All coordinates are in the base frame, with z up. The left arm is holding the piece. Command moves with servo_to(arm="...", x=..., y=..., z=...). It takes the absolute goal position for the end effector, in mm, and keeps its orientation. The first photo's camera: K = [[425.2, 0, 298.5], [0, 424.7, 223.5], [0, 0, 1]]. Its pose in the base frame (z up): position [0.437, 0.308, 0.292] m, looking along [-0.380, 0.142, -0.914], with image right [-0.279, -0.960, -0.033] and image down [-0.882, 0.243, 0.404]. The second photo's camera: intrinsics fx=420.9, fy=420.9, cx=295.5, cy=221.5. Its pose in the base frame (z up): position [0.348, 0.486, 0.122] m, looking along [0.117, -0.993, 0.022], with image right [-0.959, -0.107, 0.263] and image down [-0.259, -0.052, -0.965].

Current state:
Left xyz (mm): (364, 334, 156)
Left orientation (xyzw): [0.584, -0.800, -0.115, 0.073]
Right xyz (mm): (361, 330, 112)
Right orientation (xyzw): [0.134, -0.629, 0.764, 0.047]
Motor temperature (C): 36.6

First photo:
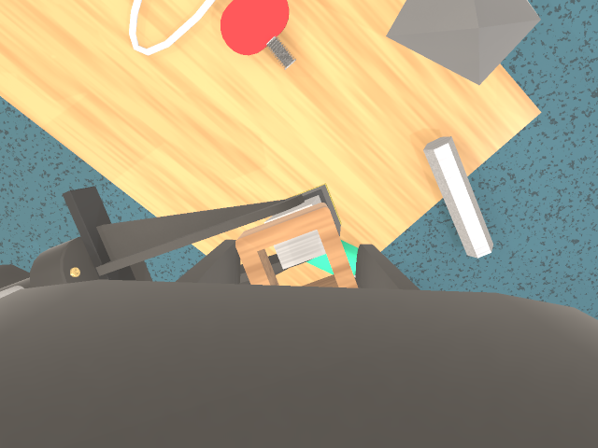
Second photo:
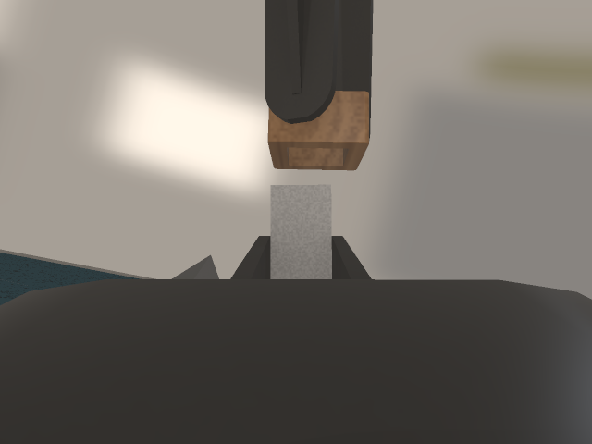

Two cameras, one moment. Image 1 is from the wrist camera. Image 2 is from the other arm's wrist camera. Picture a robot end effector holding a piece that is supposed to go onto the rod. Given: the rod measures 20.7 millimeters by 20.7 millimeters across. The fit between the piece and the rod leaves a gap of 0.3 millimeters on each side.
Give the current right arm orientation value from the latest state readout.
[0.134, -0.629, 0.764, 0.047]
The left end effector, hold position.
servo_to(arm="left", x=364, y=334, z=156)
